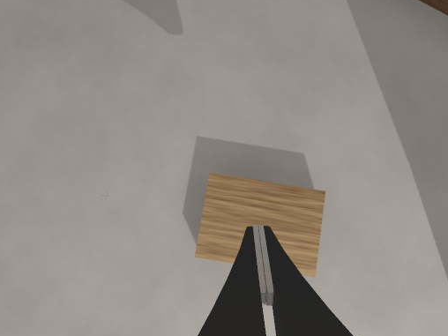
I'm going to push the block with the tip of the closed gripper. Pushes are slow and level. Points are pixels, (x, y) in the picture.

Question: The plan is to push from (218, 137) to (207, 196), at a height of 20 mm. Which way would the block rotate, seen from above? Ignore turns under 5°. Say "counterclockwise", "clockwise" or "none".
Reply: counterclockwise
